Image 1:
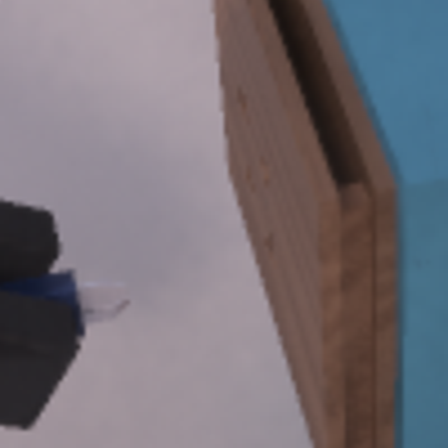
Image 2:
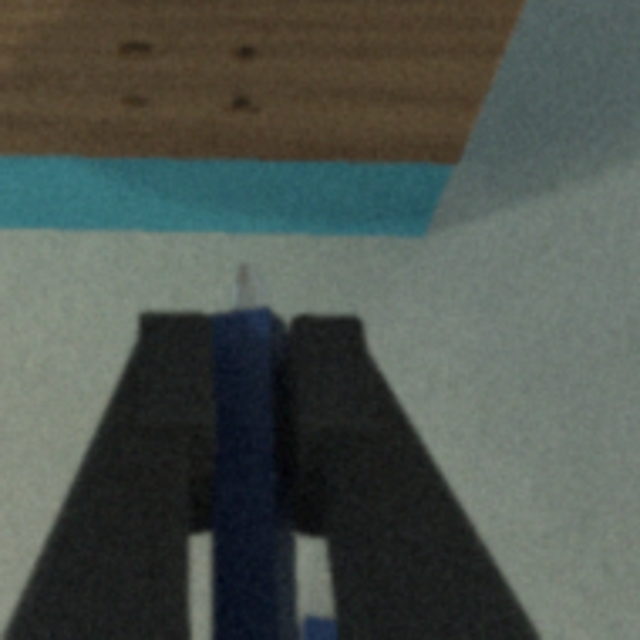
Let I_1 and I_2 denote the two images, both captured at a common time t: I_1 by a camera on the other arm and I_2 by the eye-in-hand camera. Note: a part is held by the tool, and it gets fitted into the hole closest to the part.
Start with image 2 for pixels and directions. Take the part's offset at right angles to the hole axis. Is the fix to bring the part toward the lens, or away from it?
Toward the lens, 2.9 mm.

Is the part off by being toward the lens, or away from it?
Away from the lens, 2.9 mm.

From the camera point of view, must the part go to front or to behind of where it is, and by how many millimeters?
To front, 2.9 mm
